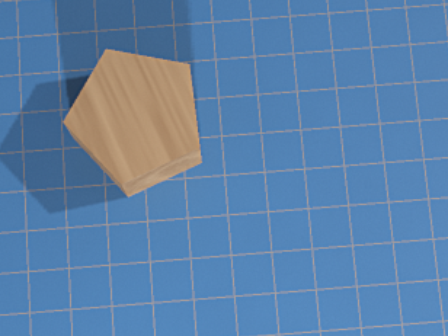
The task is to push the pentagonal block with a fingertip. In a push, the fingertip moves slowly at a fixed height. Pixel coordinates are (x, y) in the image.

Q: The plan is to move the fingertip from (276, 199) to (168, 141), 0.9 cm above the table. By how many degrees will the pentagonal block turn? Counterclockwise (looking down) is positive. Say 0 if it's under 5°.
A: 0
